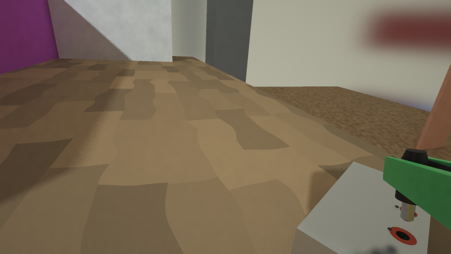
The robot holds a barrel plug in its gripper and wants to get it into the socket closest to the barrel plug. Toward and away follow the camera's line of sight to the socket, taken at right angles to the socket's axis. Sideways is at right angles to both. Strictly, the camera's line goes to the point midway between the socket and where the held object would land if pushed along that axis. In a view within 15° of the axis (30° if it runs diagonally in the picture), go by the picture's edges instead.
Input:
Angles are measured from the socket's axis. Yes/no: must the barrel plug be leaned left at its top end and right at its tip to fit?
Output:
no
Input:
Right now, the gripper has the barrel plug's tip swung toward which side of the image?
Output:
Right
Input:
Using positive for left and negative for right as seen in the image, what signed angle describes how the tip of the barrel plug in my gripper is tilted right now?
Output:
-12°
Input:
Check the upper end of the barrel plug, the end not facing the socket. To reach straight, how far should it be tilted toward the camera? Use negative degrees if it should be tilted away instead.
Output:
6°
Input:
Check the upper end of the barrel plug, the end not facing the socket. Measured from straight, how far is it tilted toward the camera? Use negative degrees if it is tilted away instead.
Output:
-6°
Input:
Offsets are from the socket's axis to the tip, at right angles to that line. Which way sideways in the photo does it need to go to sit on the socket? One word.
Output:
right
